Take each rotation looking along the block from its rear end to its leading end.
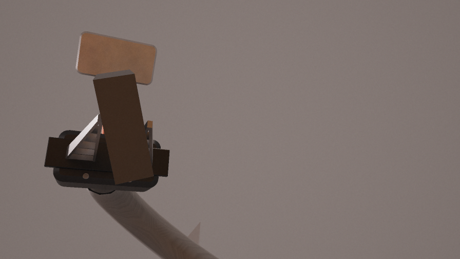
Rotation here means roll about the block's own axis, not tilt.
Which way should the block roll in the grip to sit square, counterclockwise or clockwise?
counterclockwise

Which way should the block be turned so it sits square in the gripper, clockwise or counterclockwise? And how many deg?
counterclockwise, 19°
